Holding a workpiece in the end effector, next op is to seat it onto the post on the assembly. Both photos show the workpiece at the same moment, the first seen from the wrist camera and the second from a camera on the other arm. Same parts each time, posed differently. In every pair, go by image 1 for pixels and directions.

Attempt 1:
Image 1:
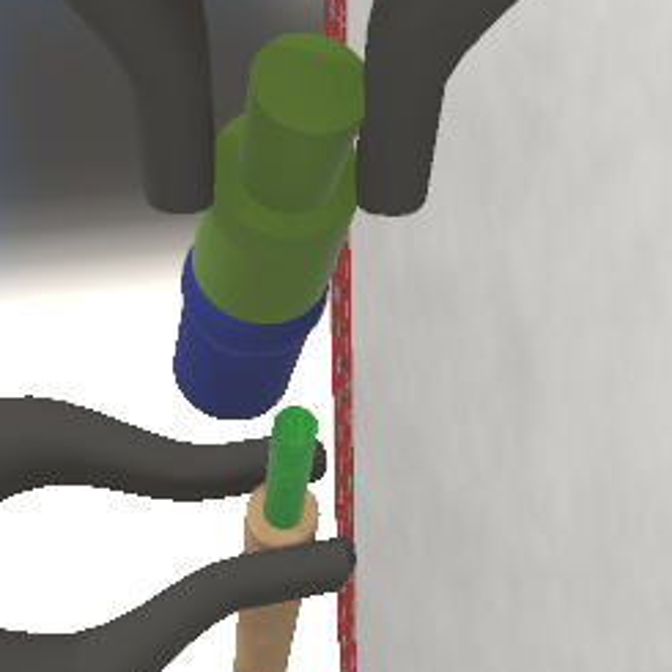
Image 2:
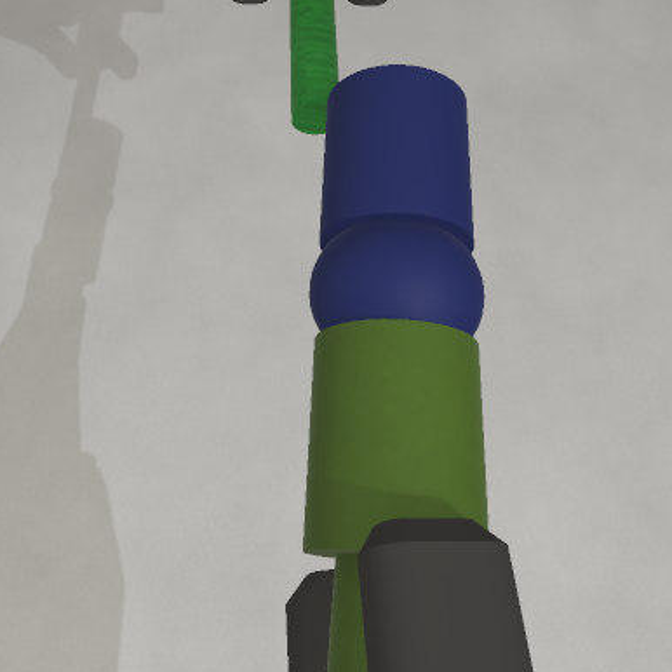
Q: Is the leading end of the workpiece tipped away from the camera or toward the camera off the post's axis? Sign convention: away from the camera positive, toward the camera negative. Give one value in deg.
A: 3
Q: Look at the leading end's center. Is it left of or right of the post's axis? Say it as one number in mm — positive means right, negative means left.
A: -9
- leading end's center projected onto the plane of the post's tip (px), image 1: (231, 378)
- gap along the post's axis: 3 mm

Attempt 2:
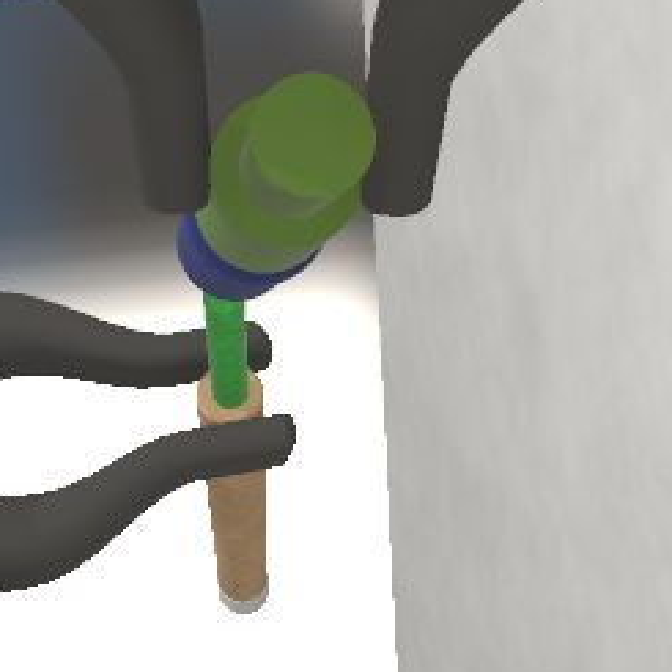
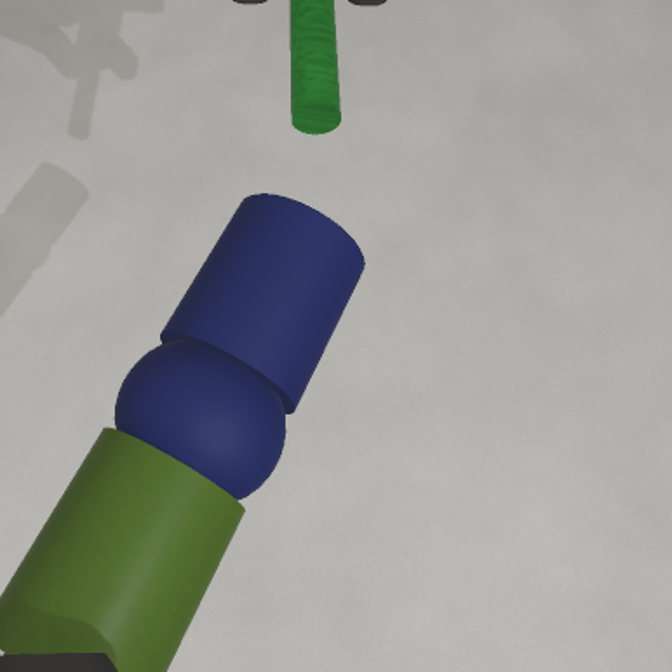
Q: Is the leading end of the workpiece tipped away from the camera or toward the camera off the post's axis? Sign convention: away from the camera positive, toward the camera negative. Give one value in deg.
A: 27
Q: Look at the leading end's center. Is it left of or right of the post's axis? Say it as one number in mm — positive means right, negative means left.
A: 2
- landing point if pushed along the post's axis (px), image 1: (238, 304)
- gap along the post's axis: 15 mm

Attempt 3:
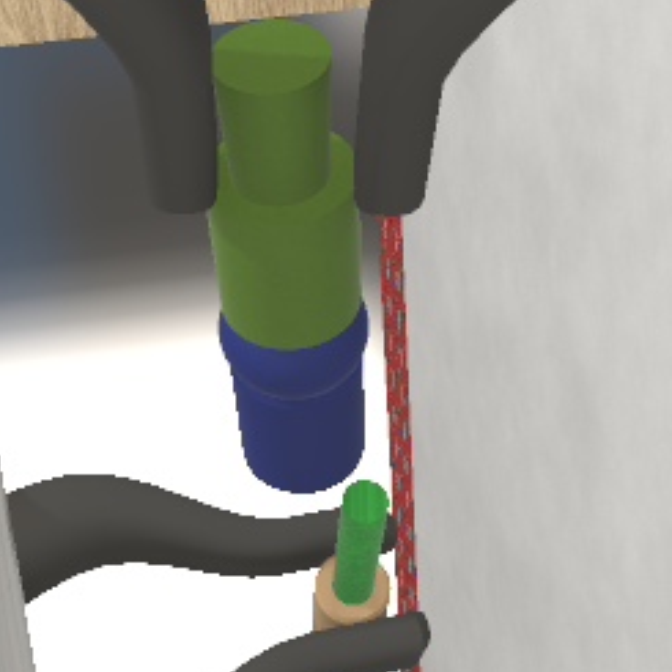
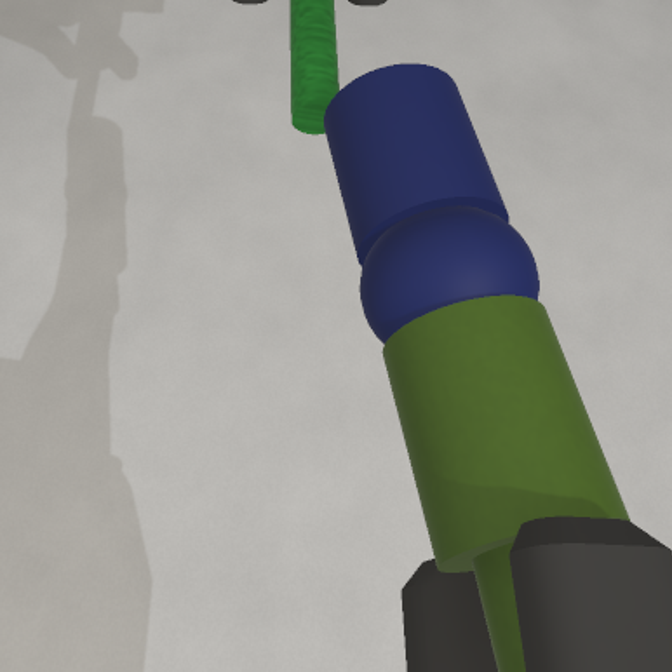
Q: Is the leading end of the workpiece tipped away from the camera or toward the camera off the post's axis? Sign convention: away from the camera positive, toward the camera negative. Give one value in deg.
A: -8
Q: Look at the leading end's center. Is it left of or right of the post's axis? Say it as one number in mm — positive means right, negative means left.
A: -9
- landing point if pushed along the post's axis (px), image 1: (303, 455)
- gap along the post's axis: 3 mm
